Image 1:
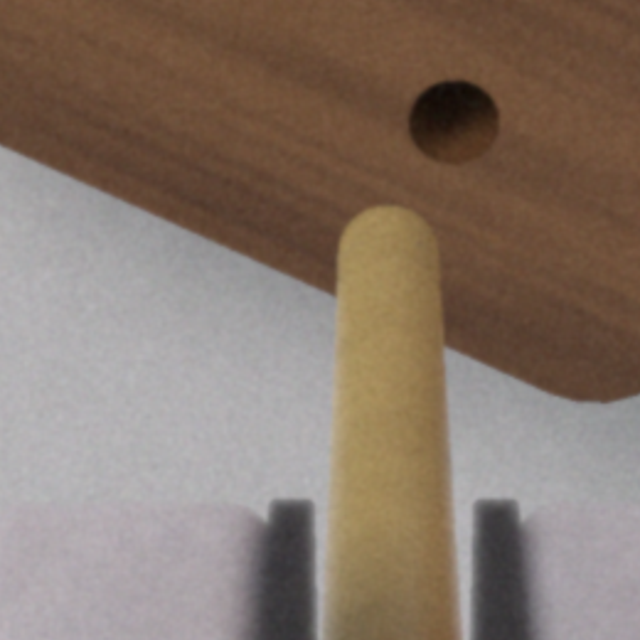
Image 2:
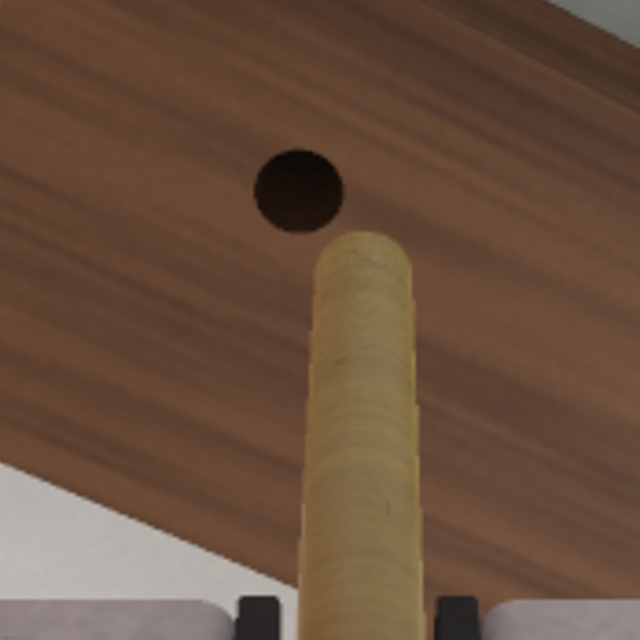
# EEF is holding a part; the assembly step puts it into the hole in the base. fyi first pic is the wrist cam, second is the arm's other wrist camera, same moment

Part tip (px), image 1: (388, 252)
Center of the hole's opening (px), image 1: (454, 122)
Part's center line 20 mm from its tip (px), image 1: (390, 415)
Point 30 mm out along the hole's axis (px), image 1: (469, 354)
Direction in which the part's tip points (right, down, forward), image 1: [-0.01, -0.46, 0.89]
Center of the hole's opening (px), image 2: (298, 192)
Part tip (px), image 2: (363, 275)
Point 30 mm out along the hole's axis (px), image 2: (284, 409)
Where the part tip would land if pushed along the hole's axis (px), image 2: (362, 174)
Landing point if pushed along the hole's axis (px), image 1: (388, 140)

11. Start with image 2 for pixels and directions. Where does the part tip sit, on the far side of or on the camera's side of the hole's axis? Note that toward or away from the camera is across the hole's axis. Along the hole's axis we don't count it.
Camera's side

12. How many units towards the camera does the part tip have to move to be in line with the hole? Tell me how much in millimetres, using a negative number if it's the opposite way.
-1.4

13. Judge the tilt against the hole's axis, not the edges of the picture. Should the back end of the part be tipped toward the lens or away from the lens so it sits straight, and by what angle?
Toward the lens, 3.3°

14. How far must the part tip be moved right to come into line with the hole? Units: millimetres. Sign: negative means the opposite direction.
-4.1

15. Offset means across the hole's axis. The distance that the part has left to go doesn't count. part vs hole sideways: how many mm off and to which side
4.1 mm, right

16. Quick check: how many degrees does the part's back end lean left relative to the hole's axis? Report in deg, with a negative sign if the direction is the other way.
+0.2
